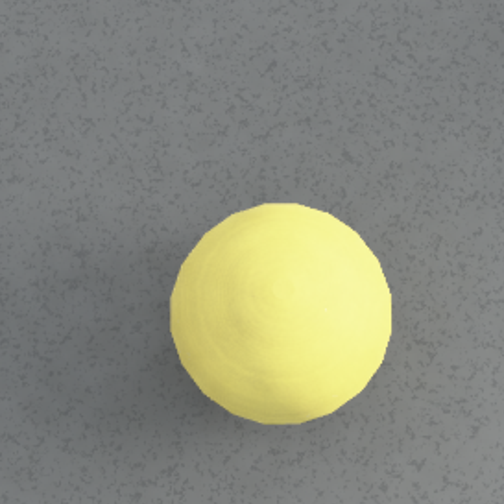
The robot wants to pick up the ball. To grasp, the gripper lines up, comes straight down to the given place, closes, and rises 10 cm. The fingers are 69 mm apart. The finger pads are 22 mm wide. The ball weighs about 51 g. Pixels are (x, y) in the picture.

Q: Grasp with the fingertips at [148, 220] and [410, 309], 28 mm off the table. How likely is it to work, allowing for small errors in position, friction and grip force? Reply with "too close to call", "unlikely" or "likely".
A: likely
